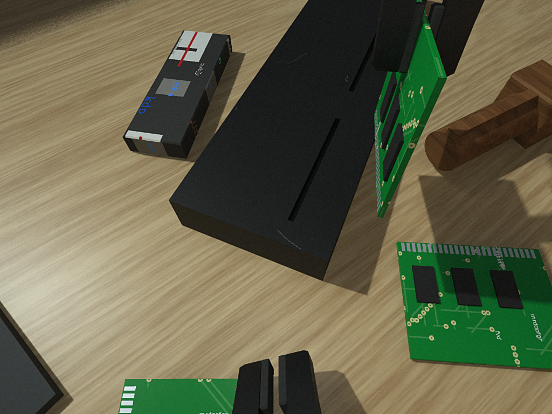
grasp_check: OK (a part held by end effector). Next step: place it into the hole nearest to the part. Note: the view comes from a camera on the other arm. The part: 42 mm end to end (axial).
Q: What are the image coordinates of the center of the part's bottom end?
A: [377, 158]
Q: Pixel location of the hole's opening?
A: [316, 164]
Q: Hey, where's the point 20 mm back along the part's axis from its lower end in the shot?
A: [397, 105]
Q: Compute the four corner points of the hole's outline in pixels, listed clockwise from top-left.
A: [335, 117], [340, 119], [293, 221], [287, 219]
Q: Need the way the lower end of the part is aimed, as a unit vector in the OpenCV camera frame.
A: [-0.06, 0.66, 0.75]
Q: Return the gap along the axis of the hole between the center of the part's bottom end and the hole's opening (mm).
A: 14.8
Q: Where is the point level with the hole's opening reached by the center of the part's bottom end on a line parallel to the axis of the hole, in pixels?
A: [368, 184]
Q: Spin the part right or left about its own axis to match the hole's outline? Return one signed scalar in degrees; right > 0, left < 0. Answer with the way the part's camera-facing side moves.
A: -13
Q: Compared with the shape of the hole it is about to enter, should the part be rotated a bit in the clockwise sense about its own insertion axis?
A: Yes
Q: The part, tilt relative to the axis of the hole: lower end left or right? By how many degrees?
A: 2° left
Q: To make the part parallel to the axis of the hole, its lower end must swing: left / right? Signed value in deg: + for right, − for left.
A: 2
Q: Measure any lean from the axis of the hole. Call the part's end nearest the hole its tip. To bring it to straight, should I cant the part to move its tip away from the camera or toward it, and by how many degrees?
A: Tip away from the camera, 11°
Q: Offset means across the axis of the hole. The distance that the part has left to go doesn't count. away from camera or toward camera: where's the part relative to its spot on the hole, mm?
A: toward camera, 3.7 mm
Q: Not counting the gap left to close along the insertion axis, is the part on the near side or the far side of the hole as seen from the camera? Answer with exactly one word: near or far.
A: near
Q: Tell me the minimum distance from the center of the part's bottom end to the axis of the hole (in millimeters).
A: 20.8
